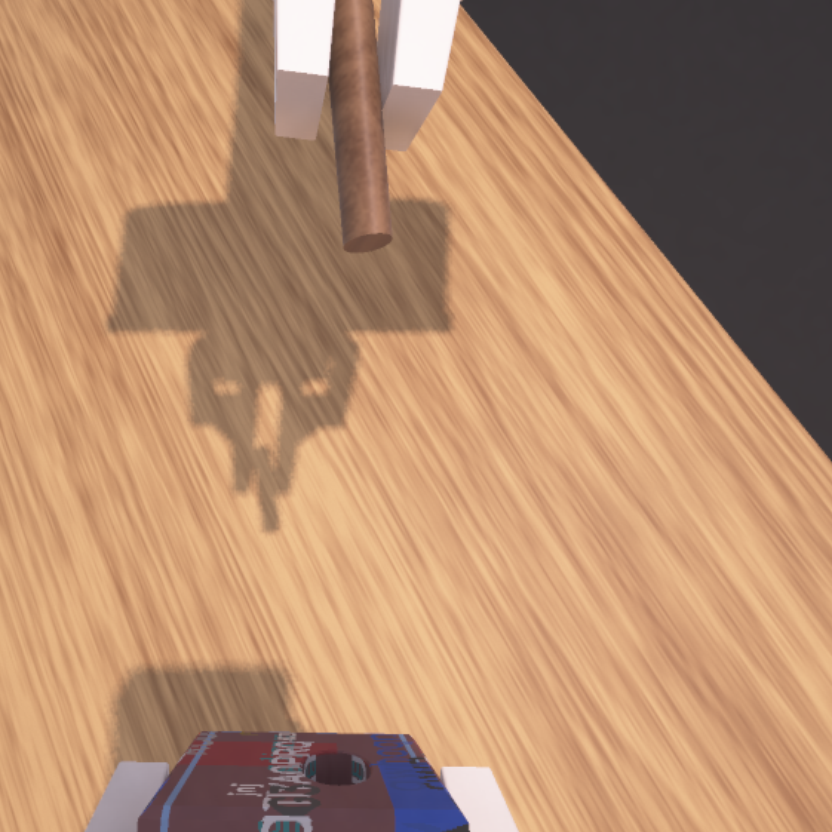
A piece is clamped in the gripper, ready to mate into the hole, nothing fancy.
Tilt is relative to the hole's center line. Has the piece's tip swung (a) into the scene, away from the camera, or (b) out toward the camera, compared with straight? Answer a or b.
a
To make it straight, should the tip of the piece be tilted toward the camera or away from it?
The tip should be tilted 17° toward the camera.
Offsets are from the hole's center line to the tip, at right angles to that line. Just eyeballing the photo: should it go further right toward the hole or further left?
It should go further left.
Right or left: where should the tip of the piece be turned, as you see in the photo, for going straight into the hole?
left
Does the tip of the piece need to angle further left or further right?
Further left
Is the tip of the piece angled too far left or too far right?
Too far right
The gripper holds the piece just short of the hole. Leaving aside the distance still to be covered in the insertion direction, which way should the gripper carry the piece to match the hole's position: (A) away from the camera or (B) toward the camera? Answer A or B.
A
